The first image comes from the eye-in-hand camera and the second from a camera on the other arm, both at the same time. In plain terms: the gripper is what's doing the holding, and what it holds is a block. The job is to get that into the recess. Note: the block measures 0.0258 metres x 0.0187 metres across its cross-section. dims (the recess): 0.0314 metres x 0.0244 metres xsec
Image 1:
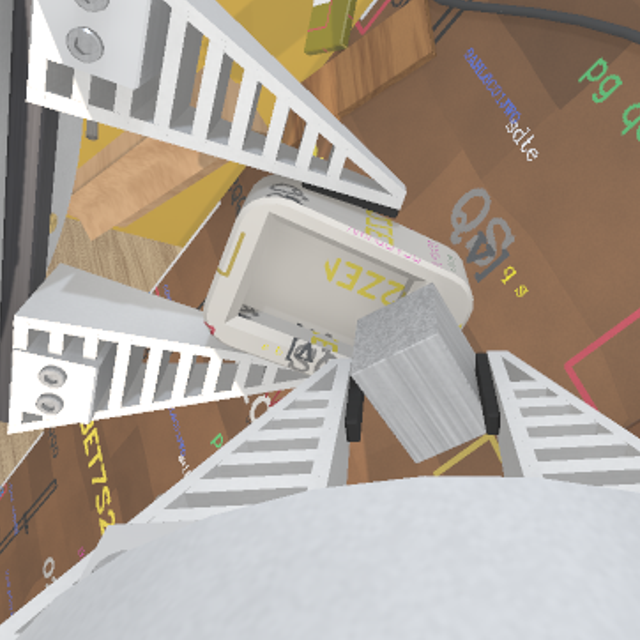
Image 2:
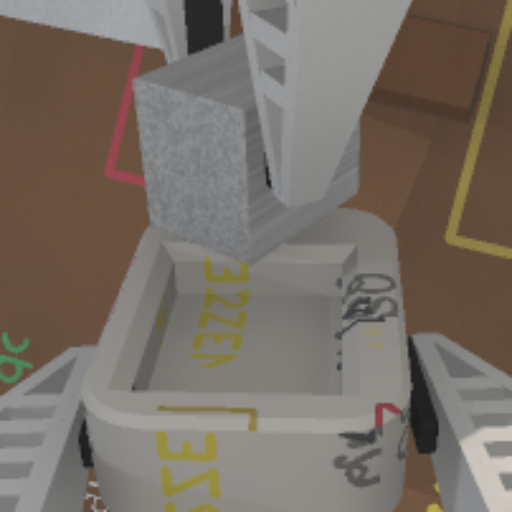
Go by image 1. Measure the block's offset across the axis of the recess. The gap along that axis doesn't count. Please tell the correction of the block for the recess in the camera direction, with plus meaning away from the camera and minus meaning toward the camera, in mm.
-9.6 mm
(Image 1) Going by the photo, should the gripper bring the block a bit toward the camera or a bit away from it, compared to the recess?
A bit toward the camera, 9.6 mm.
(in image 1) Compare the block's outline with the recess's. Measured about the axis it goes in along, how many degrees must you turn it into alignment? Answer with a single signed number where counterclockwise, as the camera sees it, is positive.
+34 degrees
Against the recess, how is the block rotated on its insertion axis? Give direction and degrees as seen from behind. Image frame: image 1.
Clockwise 34°
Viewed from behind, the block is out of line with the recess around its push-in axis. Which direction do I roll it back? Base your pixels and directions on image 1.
Counterclockwise
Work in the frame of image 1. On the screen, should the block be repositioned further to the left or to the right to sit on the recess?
It should be repositioned further to the left.
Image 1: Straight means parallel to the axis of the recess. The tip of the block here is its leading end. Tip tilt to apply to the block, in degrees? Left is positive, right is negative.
+2°
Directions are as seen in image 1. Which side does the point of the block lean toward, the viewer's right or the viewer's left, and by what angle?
The viewer's right, 2°
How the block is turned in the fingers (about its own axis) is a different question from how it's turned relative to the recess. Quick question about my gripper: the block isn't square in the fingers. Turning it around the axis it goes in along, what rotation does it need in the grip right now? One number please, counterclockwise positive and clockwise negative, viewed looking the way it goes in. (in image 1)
-26°
